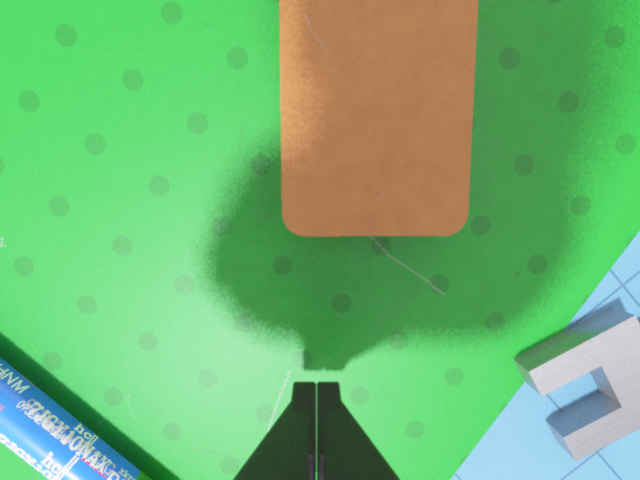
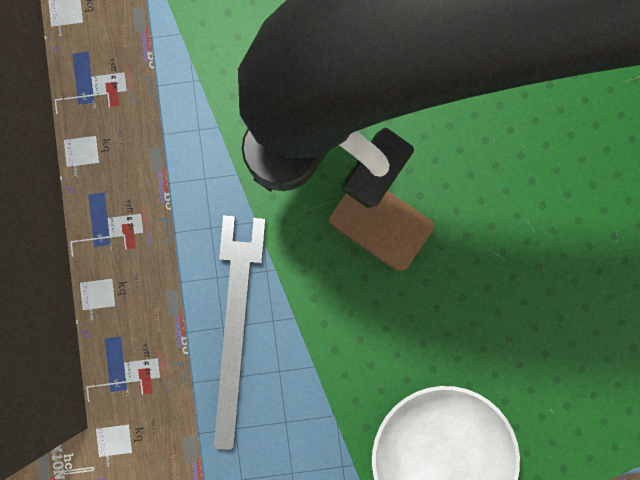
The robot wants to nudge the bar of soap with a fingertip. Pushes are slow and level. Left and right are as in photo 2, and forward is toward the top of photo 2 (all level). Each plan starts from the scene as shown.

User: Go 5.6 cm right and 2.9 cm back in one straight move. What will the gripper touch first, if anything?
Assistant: The bar of soap

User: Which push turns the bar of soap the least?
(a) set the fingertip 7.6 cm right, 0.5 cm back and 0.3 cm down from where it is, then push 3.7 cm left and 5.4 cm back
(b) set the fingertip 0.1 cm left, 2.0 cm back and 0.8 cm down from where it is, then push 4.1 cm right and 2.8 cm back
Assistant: (b)

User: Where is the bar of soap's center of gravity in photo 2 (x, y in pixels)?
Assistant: [380, 223]
